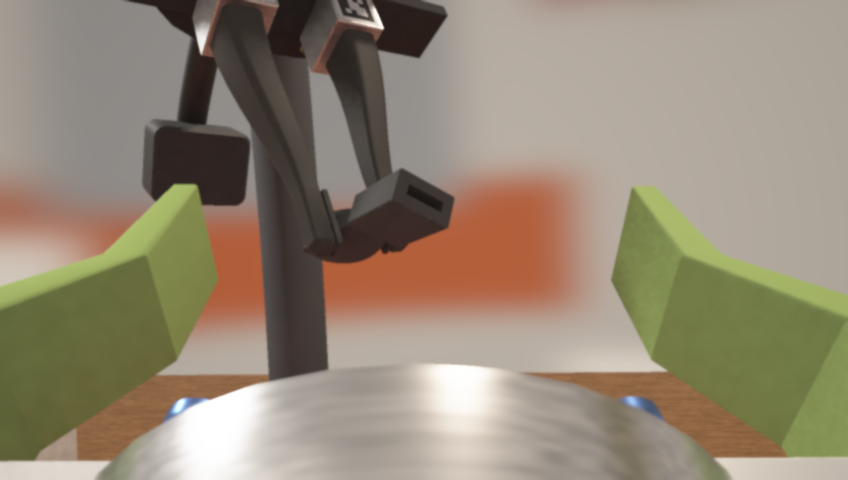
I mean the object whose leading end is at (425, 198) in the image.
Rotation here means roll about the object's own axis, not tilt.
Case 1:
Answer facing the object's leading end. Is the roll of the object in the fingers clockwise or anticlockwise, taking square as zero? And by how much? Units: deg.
25.5 degrees clockwise
